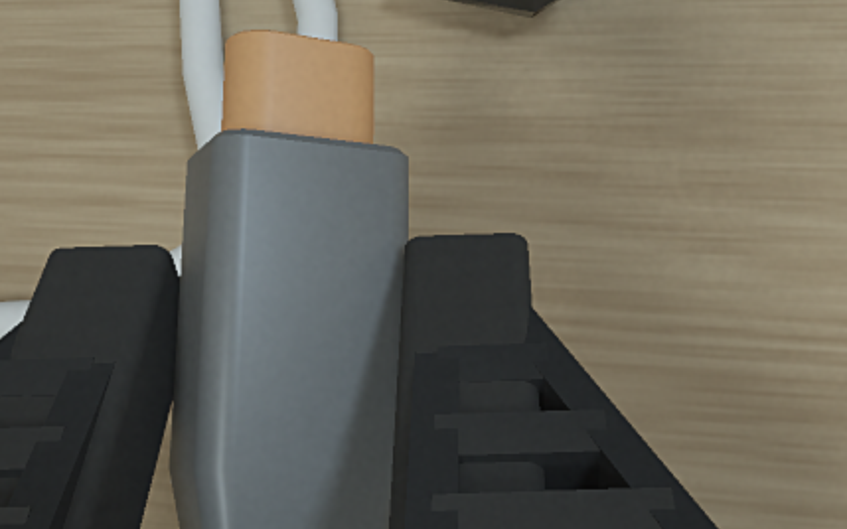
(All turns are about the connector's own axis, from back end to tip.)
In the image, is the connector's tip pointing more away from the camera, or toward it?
away
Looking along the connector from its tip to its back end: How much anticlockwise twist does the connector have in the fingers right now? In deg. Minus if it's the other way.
30
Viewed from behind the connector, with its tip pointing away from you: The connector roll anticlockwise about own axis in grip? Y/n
no
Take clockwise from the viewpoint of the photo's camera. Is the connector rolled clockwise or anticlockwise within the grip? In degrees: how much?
30° clockwise
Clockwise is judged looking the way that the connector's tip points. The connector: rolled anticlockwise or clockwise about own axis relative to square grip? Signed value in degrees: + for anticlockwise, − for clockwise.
-30
